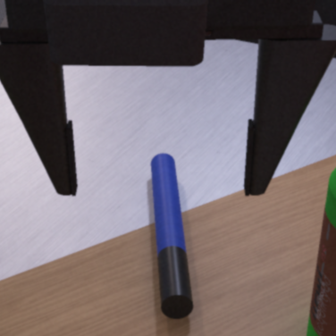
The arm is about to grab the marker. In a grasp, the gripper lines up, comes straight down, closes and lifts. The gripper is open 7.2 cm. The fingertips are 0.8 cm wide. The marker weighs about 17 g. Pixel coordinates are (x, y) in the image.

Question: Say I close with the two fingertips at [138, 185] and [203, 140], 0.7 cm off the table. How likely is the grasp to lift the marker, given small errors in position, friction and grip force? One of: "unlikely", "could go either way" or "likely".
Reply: unlikely
